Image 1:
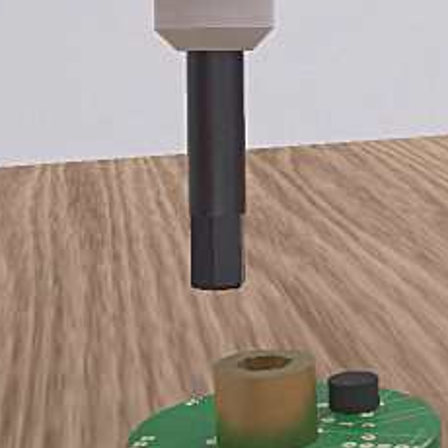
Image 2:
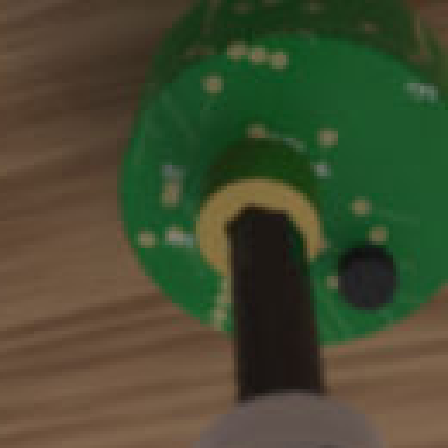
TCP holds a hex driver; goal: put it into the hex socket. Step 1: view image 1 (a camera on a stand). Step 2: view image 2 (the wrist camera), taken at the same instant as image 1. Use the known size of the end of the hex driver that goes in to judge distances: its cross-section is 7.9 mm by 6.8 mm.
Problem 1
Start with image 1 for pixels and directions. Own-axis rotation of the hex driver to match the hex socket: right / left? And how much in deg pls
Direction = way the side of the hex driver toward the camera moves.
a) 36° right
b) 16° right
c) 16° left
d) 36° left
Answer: c

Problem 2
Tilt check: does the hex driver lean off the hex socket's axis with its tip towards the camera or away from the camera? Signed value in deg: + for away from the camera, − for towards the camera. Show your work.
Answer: If it were straight, the hex driver would be seen about 78° from end-on
It's seen about 82° from end-on
Its tail end leans 82 - 78 = 4° away from the camera, so its tip points towards the camera
Answer: -4

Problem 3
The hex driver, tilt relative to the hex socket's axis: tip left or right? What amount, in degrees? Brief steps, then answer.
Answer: Tip at x=218, y=287
30 mm back along its center line: x=215, y=66
If it were straight, that would be at x=206, y=67
The difference has a component of 8.2 px right
At about 7.43 px/mm, that's 8.2 / 7.43 = 1.1 mm
Its tail end leans asin(1.1 / 30) = 2° that way, so its tip points left
Answer: left, 2°

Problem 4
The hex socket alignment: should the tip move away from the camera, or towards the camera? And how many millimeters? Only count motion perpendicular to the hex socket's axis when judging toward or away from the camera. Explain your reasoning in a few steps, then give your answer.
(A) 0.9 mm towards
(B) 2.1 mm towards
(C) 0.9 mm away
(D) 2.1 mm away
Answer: Image 1: tip at x=218, y=287, hex socket at x=264, y=363
Image 2: tip at x=267, y=236, hex socket at x=258, y=233
Let g be the gap along the axis, d the offset away from image 1's camera, and s the offset to the right in image 1
s ≈ -5.6 mm
In image 1 it looks 10.5 mm out along the axis: 0.96 g + 0.26 d = 10.5
In image 2 it looks 0.9 mm across the axis (right is positive): 0.98 d + 0.21 s = 0.9
Solving: g = 10.4 mm, d = 2.1 mm
Answer: B
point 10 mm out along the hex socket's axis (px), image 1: x=260, y=290
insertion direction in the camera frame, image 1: [0.04, 1.00, 0.06]
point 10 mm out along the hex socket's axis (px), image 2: x=255, y=282
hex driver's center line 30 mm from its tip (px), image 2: x=284, y=429
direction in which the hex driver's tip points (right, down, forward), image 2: [-0.08, -0.71, 0.70]
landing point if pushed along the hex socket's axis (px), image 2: x=269, y=188
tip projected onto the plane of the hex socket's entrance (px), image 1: x=222, y=362
